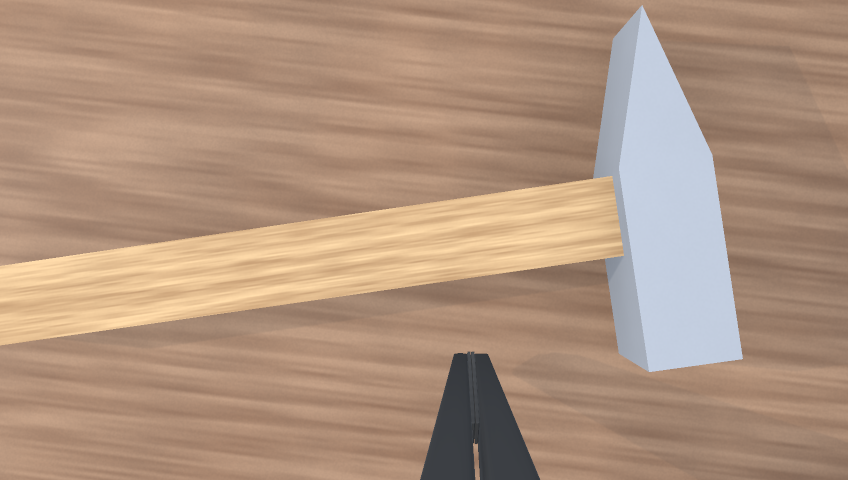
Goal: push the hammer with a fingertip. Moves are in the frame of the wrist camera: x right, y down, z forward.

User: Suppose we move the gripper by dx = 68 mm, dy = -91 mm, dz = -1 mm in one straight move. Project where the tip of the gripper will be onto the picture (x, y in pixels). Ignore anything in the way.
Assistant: (697, 57)

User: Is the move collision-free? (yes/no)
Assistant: no
